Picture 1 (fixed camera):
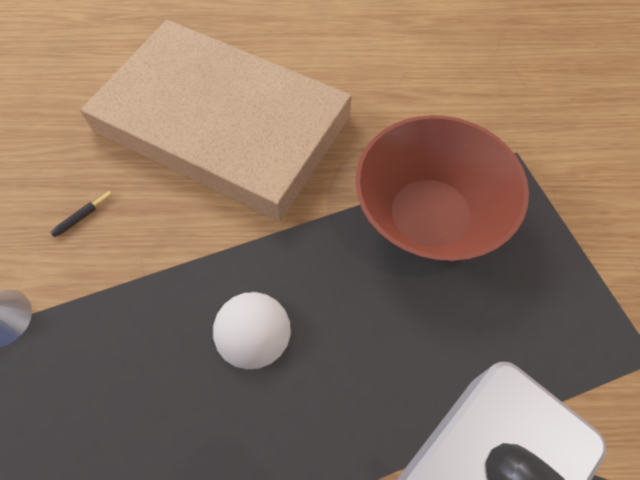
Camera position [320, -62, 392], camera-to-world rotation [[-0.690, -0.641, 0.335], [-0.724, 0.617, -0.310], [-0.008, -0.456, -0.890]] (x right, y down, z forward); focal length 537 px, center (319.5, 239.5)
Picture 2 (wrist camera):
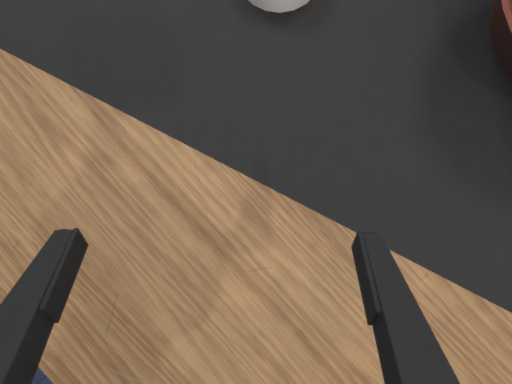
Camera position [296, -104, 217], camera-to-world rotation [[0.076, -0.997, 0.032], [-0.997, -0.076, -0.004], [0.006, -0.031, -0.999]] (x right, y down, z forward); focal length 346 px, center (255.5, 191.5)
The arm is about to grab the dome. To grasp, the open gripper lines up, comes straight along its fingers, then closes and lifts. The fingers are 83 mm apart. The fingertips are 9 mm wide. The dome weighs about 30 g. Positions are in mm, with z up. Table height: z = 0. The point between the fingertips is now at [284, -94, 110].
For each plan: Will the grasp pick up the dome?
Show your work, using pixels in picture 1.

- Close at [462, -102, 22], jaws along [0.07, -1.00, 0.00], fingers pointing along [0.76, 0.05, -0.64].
Open fingertips: [184, 354] and [268, 273]
Their height above the table: 22 mm
Way in: clear.
The fingers overlap it by 15 mm from their tips.
They meet a corner or a slope.
That's too steep for friction to hold.
Answer: No
